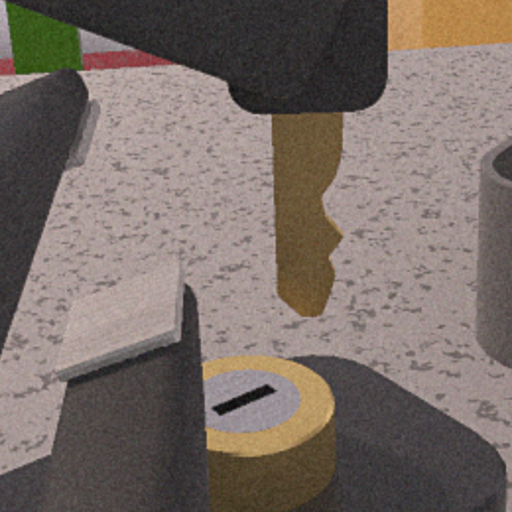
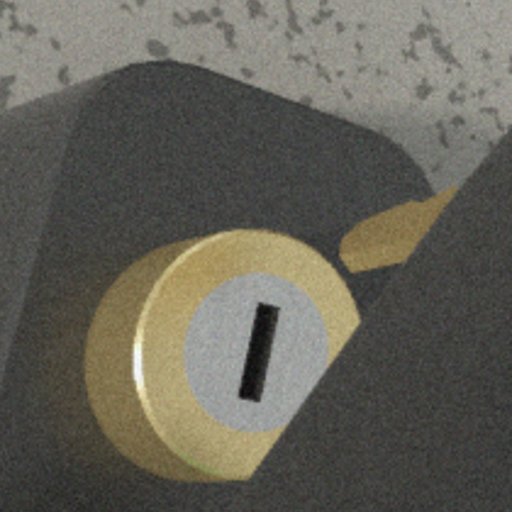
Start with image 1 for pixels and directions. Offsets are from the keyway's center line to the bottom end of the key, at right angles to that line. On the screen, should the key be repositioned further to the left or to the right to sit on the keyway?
It should be repositioned further to the left.

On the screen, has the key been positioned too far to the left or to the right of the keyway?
It has been positioned too far to the right.

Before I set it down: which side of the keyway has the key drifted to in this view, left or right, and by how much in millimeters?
Right, 9.3 millimeters

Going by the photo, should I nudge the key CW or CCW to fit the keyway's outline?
Nudge it 37° CCW.

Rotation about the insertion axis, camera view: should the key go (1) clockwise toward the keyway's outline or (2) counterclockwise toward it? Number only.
2

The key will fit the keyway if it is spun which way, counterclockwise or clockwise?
counterclockwise

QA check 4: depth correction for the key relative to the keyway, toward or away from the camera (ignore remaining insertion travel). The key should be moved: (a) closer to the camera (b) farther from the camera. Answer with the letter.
a

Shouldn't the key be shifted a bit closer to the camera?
Yes
